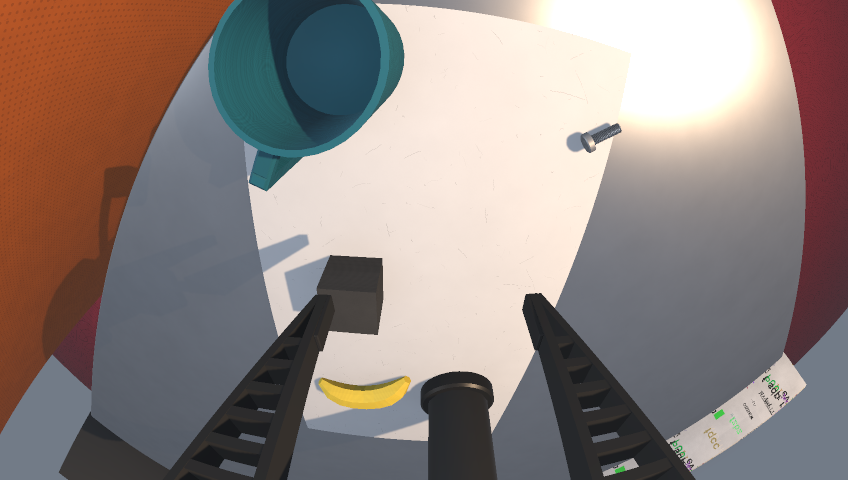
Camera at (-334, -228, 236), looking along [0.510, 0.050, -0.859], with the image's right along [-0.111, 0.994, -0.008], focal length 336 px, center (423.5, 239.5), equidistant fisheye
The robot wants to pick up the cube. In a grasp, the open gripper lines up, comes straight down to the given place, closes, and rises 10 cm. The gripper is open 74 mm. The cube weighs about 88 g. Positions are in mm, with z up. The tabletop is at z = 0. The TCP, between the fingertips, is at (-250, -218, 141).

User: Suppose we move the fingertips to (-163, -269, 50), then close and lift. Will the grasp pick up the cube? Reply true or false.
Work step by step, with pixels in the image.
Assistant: Open fingertips: (301, 300) and (395, 303)
Their height above the table: 50 mm
Way in: clear.
Between the pads: nothing. They close 4 mm short of it.
Answer: false
